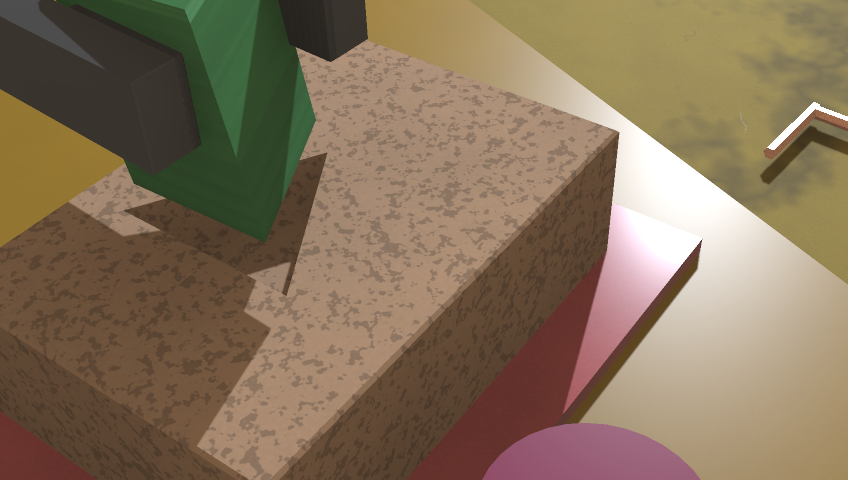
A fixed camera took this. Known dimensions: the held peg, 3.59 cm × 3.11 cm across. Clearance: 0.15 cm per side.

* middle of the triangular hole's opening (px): (246, 215)
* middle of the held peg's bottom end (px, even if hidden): (240, 184)
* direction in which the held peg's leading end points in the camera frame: [0.17, 0.76, 0.62]
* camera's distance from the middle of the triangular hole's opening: 20.4 cm
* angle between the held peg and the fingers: 83 deg
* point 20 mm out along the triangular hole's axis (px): (229, 127)
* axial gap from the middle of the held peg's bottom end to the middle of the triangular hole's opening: 7.4 mm
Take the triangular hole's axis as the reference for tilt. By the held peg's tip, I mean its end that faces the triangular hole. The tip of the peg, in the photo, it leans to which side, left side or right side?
right
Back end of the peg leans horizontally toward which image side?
Left
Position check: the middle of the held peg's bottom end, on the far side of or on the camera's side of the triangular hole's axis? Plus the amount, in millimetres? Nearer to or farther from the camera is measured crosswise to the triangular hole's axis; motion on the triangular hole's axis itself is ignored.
0.0 mm
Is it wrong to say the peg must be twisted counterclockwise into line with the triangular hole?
No
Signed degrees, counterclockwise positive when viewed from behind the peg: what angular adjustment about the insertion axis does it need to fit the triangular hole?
+3
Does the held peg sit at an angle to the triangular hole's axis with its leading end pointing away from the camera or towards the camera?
towards
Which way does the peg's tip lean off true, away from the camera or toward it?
Toward
